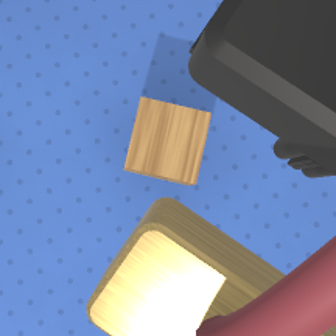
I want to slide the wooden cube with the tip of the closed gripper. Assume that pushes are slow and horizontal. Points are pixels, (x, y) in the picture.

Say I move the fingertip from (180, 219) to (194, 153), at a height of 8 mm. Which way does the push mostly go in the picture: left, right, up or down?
up

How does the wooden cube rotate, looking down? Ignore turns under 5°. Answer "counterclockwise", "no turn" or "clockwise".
counterclockwise
